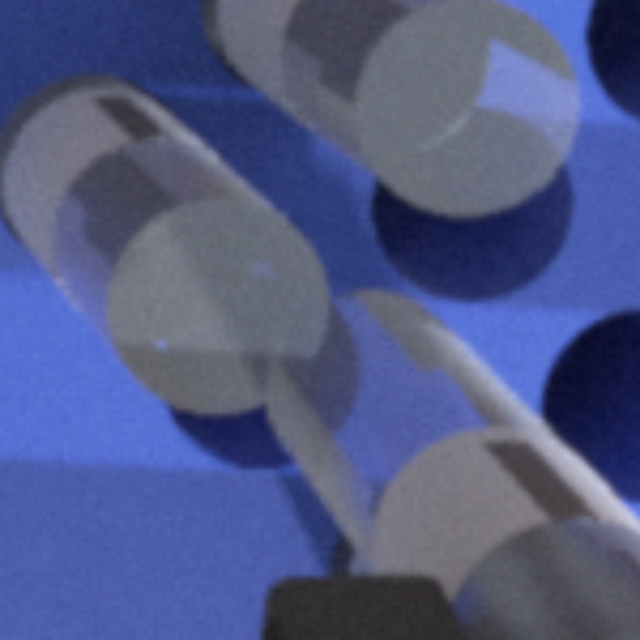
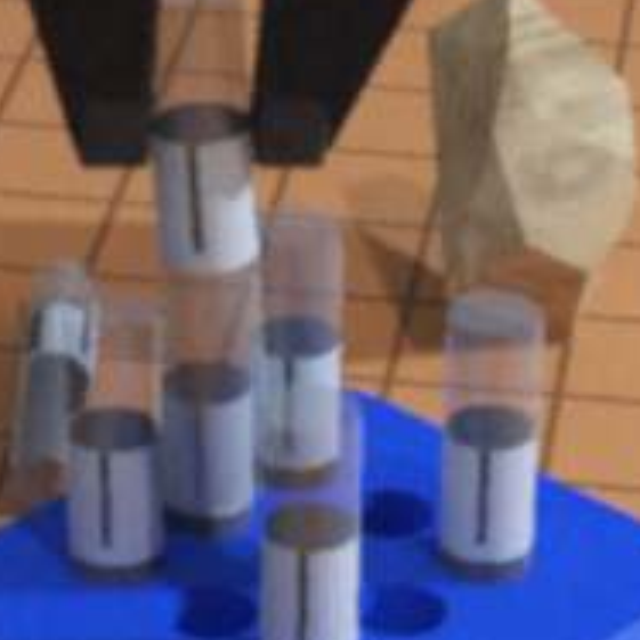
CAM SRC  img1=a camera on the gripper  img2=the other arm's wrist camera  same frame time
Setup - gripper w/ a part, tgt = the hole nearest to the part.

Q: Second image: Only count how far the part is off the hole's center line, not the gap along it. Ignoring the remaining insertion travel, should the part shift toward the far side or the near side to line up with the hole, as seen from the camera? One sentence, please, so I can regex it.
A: It should shift toward the near side.
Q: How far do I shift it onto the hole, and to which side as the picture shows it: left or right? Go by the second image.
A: 1.3 mm to the left
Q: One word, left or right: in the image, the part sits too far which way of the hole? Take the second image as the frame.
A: right
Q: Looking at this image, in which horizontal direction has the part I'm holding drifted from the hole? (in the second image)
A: To the right.
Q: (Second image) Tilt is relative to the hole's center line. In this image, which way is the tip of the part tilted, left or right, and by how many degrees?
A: Right, 3 degrees
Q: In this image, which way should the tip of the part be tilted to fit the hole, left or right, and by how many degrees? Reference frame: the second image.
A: Left, 3 degrees
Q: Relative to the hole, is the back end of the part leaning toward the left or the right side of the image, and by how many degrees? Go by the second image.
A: Toward the left side, 3 degrees
